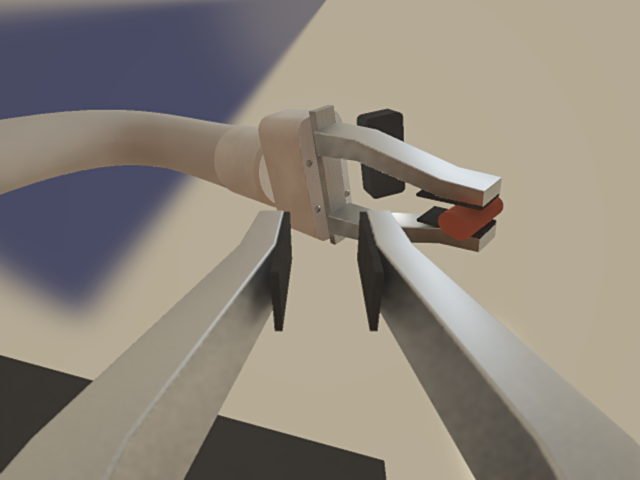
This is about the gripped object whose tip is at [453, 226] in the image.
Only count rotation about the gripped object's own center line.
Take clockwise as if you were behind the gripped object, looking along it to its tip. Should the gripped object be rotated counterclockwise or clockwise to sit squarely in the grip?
clockwise
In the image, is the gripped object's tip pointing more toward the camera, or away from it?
toward
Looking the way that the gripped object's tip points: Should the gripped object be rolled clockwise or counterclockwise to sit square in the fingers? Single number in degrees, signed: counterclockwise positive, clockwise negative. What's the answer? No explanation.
-18
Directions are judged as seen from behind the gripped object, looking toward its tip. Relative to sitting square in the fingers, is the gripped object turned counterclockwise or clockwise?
counterclockwise
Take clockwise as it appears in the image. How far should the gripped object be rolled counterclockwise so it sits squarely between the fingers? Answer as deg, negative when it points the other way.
18
